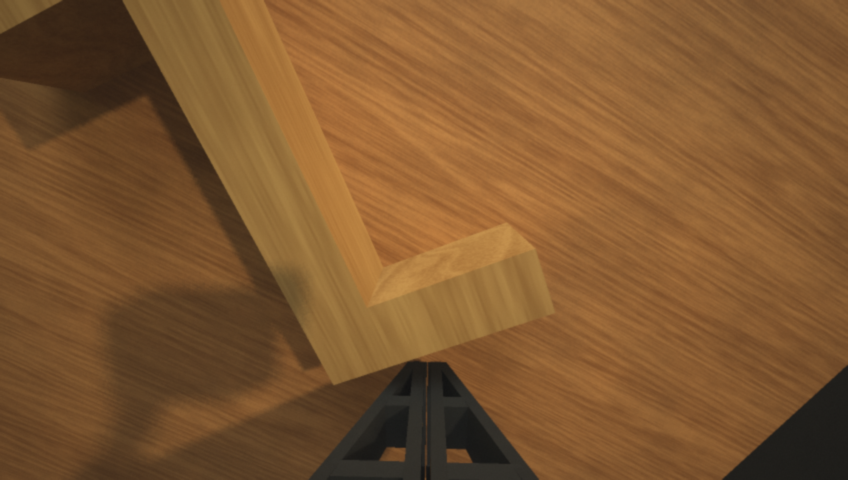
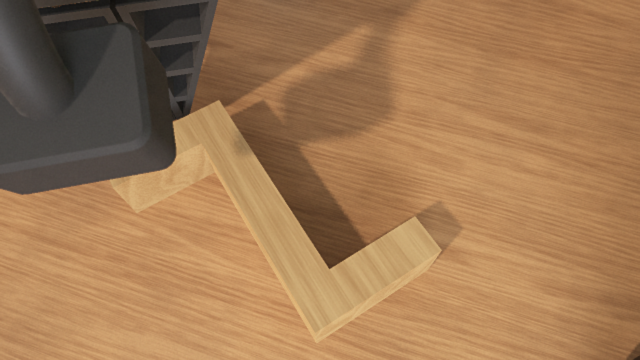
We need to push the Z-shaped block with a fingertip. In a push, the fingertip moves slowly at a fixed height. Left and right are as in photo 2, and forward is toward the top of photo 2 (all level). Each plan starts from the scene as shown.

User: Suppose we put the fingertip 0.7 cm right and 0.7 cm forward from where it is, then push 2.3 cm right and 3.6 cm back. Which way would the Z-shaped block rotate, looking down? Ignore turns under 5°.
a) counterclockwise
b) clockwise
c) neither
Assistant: c

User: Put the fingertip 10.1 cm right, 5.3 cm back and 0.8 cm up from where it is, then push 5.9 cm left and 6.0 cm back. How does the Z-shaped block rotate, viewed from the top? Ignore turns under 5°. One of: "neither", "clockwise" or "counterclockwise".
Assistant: clockwise
